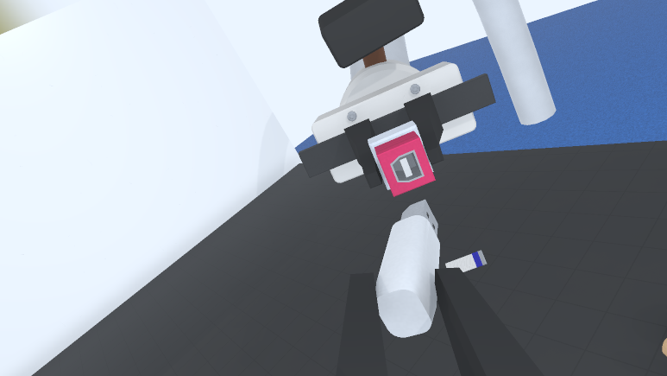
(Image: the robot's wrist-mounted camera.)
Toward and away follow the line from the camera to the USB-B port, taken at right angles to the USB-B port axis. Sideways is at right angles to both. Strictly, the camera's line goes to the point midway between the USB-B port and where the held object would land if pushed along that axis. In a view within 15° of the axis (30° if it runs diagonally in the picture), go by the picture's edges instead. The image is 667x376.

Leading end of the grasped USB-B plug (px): [419, 216]
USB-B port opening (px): [406, 168]
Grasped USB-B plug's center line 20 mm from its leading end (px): [412, 253]
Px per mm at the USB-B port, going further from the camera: 2.9
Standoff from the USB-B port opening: 26.3 mm
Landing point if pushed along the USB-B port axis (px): [406, 187]

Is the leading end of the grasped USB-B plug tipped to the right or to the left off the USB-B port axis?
Right

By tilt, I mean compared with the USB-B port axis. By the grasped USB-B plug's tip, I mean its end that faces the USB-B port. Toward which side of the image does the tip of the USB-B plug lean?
Right

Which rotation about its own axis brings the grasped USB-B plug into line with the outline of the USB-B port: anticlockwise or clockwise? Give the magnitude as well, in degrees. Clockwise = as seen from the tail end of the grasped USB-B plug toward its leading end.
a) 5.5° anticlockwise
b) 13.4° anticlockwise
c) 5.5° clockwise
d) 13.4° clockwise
c

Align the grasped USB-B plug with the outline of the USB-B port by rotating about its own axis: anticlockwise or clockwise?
Clockwise

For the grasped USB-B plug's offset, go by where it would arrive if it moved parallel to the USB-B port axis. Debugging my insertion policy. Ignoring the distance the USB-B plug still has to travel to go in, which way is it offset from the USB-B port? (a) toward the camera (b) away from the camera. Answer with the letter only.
b

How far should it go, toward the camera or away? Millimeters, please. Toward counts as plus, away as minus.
+5.9 mm
